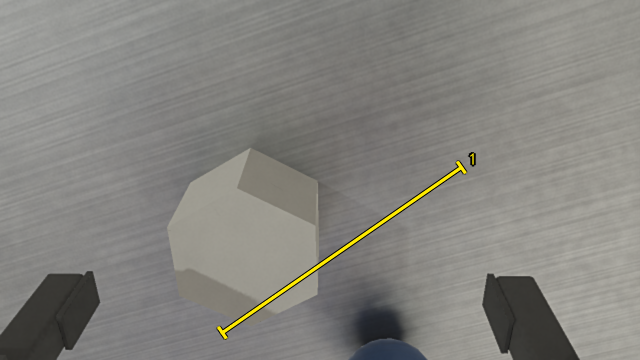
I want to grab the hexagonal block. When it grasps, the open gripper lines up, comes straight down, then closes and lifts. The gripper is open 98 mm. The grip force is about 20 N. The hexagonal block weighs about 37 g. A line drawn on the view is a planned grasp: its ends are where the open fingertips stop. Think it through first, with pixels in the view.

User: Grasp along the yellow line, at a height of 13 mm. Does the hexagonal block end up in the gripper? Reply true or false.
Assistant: Open fingertips: [222, 332] and [461, 167]
Way in: clear.
The fingers overlap it by 15 mm from their tips.
They only catch its edge, so the first finger pushes it aside.
Answer: false
